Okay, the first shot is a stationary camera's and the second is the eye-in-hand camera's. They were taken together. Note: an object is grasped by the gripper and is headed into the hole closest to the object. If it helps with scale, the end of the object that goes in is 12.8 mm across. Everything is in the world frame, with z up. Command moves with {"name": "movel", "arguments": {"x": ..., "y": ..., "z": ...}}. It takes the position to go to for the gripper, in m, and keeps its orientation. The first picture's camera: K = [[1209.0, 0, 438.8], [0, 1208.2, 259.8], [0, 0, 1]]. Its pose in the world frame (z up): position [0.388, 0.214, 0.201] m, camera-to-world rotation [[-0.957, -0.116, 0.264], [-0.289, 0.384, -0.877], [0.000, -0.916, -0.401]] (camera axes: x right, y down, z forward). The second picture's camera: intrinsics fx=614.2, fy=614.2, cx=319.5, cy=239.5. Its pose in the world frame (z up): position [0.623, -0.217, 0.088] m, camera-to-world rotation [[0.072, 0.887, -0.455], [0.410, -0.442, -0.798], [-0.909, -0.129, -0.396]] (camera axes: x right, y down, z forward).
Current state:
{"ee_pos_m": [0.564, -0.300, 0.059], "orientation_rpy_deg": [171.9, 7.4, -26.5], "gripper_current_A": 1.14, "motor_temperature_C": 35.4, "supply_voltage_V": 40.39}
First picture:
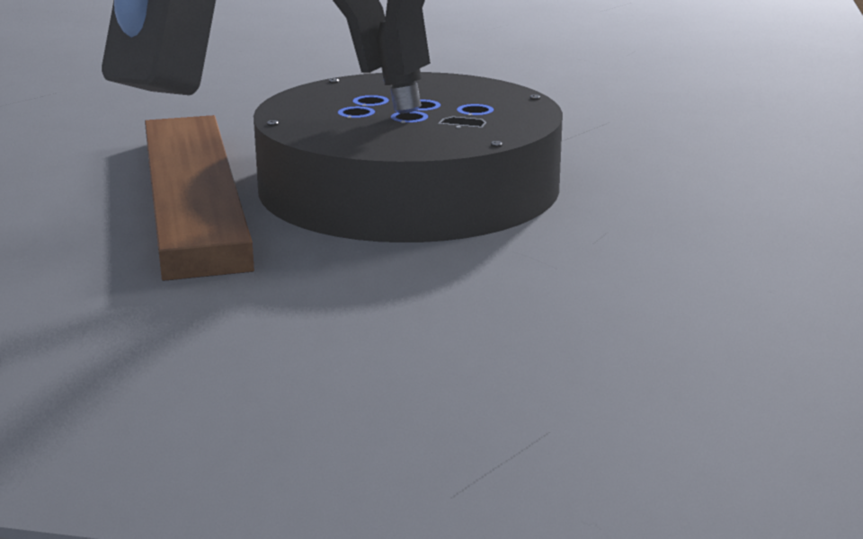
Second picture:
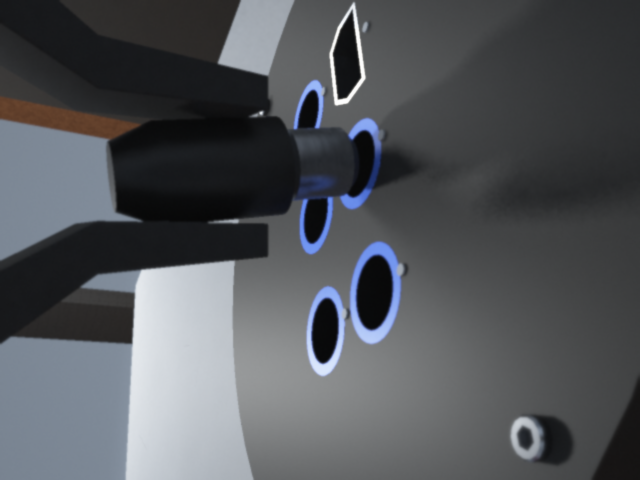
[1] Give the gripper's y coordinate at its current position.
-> -0.300 m
